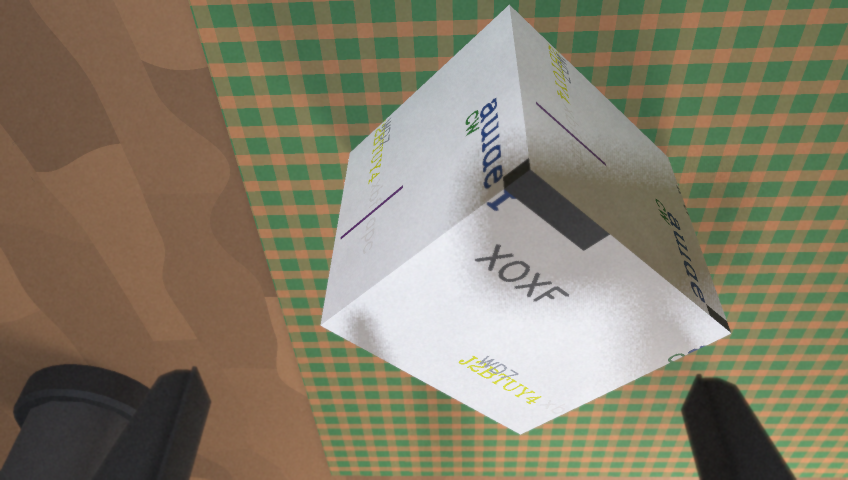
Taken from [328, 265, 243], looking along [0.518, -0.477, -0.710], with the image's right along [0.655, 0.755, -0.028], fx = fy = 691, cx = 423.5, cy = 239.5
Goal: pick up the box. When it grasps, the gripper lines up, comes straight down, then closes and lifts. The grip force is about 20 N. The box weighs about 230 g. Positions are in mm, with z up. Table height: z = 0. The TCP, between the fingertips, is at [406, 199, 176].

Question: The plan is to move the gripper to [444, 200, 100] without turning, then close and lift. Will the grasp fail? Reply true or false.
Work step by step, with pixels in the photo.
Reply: Open fingertips: [382, 212] and [685, 215]
Their height above the table: 100 mm
Way in: clear.
Between the pads: nothing. They close 4 mm short of it.
Answer: true

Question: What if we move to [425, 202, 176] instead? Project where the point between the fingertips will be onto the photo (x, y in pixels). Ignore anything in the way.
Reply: [520, 426]
